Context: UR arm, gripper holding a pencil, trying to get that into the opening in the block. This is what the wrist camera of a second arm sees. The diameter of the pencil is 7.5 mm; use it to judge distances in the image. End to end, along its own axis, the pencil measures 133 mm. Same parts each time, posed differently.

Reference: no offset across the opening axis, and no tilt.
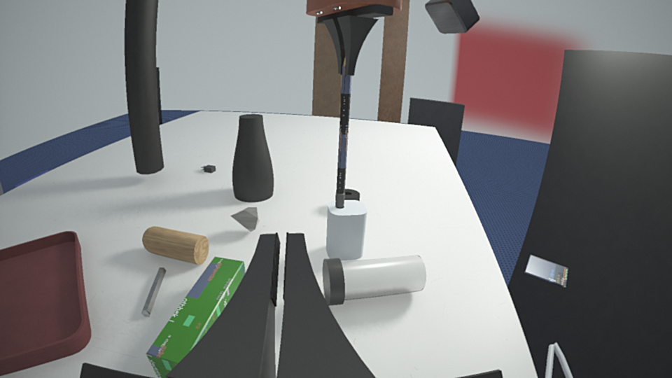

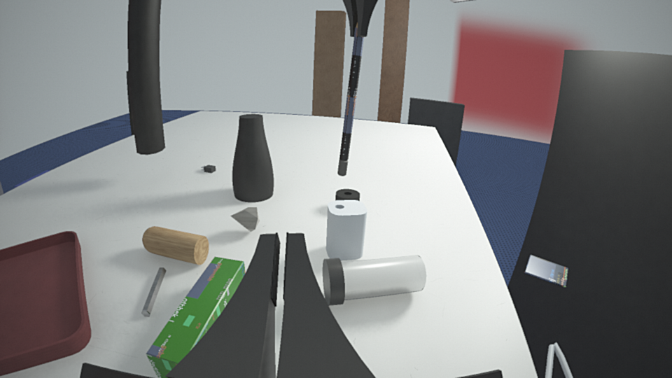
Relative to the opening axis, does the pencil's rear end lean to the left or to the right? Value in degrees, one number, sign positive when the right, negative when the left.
4
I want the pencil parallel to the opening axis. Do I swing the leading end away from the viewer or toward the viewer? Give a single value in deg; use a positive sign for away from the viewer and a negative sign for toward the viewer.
0
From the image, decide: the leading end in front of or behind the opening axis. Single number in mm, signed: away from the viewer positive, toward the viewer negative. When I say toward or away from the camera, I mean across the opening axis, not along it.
-3.3
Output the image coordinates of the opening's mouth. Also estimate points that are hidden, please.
(339, 206)
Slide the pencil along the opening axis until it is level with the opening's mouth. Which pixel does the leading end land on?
(339, 208)

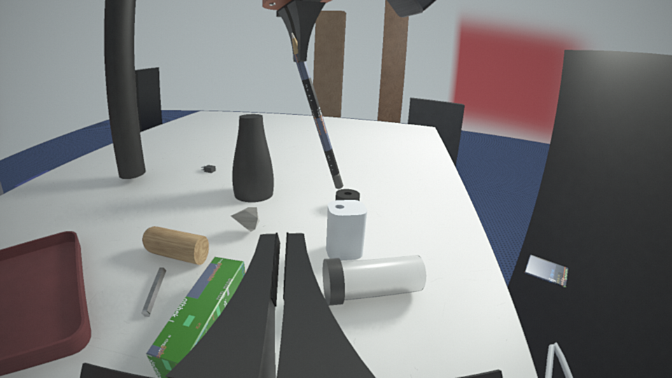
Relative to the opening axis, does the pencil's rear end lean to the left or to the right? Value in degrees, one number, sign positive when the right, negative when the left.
-18
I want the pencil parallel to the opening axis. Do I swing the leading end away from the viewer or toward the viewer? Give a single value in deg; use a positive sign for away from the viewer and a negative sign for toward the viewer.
-3
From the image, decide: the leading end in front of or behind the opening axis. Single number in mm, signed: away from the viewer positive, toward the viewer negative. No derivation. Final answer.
6.1
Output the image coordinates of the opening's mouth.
(339, 206)
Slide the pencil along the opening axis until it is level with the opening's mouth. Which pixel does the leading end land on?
(338, 203)

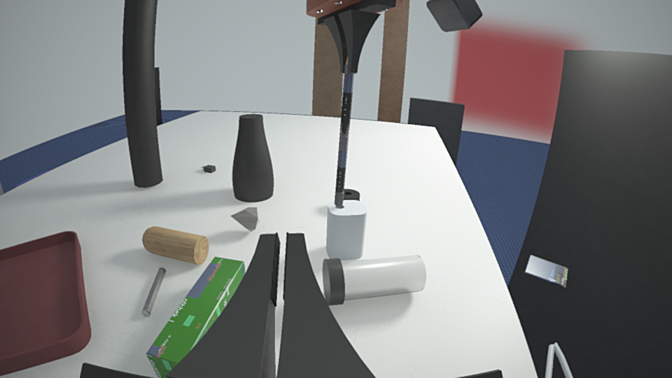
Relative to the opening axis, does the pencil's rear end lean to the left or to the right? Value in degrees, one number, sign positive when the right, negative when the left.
1
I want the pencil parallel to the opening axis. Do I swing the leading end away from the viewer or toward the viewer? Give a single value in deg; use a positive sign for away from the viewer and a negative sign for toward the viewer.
-4
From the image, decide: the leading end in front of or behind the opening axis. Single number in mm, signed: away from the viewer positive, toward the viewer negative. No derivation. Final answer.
-0.7
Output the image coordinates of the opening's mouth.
(339, 206)
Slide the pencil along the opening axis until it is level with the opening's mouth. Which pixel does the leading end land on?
(338, 206)

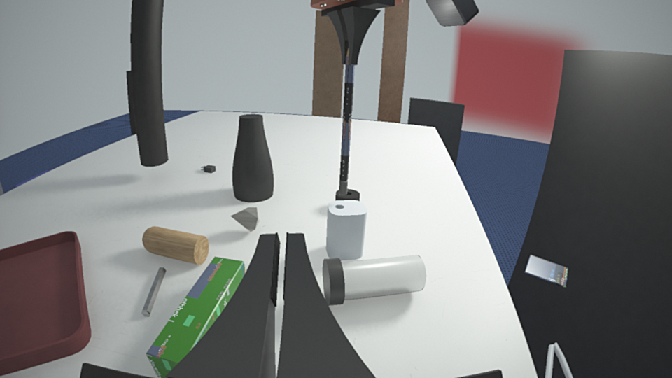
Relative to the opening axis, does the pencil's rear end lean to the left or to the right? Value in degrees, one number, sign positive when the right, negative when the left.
0
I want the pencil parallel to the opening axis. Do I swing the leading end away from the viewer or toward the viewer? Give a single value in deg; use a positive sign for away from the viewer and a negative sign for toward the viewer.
0
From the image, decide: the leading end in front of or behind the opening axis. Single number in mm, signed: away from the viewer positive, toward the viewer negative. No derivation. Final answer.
9.3
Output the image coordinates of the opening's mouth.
(339, 206)
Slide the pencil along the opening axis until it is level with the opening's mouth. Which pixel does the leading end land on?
(342, 202)

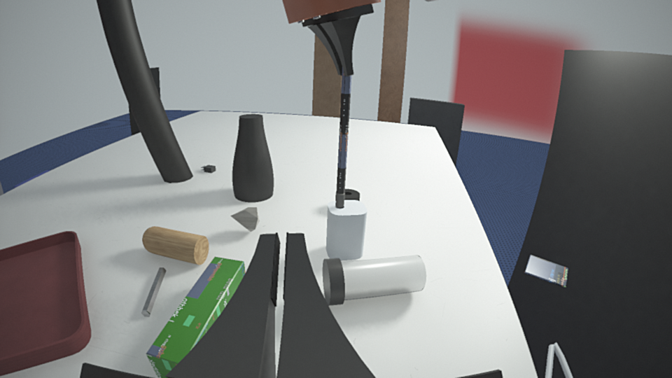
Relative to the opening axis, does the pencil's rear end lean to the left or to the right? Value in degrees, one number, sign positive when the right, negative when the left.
0
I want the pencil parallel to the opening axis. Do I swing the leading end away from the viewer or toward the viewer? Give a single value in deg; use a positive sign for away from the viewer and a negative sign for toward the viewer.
0
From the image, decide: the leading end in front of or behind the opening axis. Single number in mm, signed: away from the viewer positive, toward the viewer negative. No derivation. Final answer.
-0.1
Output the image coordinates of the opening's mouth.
(339, 206)
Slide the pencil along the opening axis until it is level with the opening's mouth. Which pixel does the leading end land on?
(339, 206)

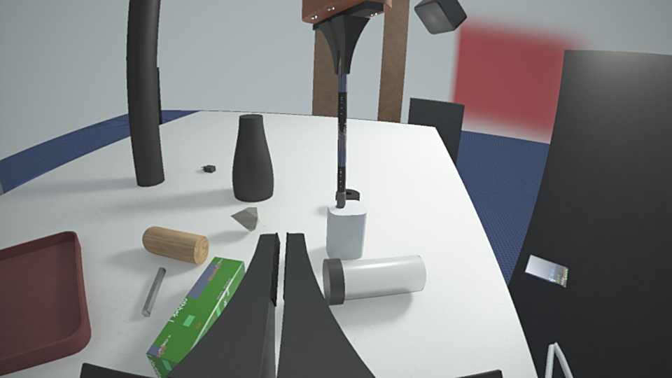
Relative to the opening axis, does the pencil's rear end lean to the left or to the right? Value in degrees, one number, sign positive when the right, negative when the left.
-2
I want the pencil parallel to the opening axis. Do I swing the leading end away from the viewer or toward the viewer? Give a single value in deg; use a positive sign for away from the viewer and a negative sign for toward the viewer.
5
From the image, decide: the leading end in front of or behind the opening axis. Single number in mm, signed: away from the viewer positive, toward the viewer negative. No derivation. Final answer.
0.2
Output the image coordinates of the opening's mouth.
(339, 206)
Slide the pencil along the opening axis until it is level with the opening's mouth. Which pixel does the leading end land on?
(341, 206)
